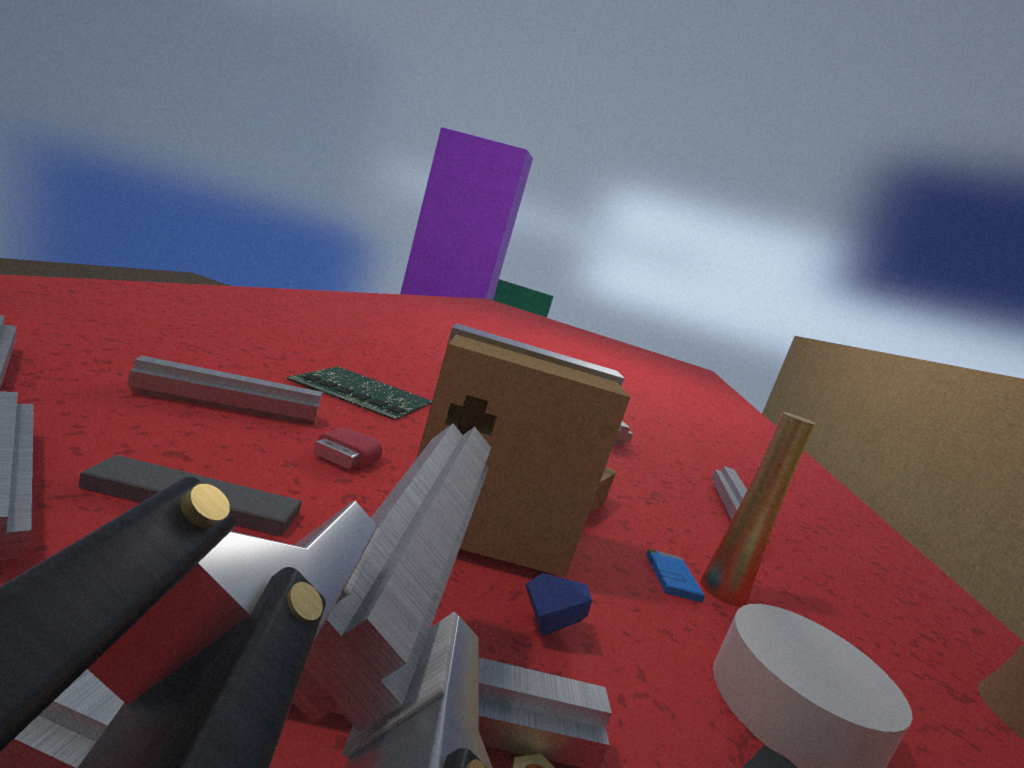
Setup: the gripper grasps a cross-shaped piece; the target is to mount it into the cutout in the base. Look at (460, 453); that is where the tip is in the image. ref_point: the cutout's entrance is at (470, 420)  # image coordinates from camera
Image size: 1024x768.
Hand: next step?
Swing the cross-shaped piece's tail end 5° right, pivoting on its tip. Turn it 36° counterclockwise, as seen from its tail end. Then guide it straight in.
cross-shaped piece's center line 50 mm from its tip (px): (419, 526)
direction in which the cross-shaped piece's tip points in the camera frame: [0.08, -0.21, 0.97]
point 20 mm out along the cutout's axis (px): (466, 436)
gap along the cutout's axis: 37.4 mm
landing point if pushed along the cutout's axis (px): (470, 420)
